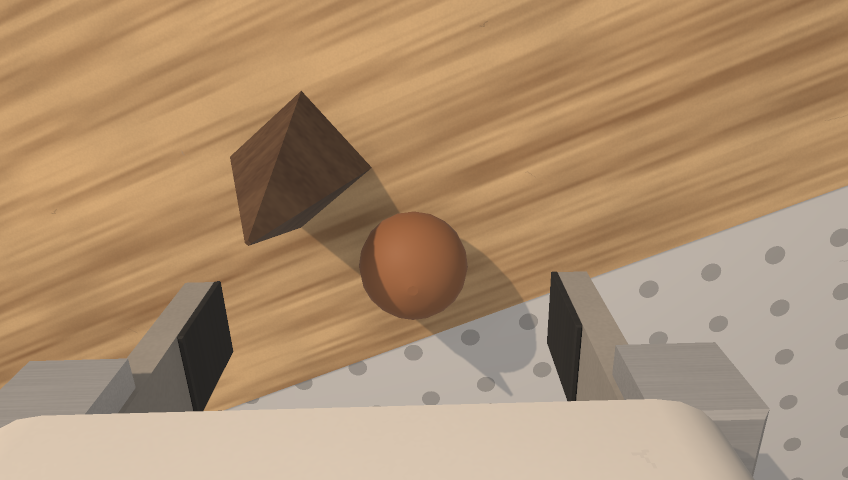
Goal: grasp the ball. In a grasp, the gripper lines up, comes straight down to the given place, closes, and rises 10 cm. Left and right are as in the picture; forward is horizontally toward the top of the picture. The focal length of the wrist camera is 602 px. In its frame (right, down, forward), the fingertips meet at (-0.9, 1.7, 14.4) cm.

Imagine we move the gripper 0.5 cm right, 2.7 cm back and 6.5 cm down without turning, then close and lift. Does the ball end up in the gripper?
No.
